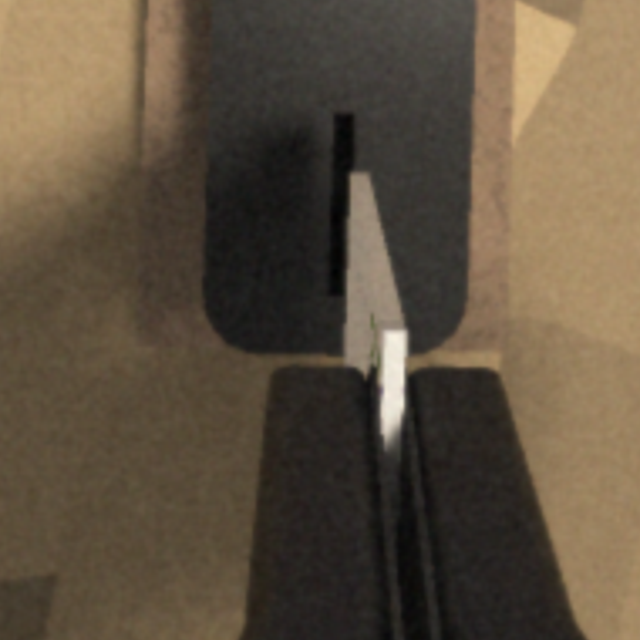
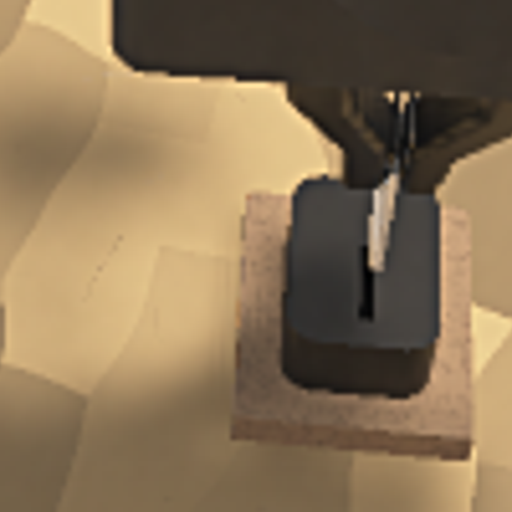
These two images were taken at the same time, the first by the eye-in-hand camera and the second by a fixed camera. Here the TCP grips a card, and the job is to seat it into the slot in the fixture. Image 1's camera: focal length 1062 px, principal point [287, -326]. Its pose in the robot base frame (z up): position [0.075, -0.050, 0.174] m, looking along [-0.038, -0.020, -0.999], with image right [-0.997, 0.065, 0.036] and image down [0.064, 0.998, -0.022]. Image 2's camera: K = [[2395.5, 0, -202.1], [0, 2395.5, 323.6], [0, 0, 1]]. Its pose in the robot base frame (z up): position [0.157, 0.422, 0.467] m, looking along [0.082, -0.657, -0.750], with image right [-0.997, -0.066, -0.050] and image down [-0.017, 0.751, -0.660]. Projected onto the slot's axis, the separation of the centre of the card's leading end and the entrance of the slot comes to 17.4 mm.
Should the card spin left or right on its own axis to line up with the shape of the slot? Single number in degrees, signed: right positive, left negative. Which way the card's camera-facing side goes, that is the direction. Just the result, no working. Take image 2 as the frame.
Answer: 0.0

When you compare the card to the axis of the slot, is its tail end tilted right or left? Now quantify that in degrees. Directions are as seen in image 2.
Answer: Left, 0.2°
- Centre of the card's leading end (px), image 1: [356, 272]
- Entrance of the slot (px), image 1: [341, 204]
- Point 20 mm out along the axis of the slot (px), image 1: [356, 285]
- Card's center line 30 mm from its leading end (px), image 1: [387, 449]
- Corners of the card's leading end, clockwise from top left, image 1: [350, 172], [368, 172], [361, 373], [344, 373]
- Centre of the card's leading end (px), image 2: [376, 233]
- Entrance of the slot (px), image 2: [366, 282]
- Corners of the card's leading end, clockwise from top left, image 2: [372, 197], [381, 198], [380, 270], [371, 270]
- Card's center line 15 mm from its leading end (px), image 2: [384, 189]
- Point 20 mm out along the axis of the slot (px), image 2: [377, 226]
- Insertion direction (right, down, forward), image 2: [0.05, 0.66, 0.75]
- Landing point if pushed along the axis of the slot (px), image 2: [367, 282]
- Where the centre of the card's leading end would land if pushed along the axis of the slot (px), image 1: [343, 204]
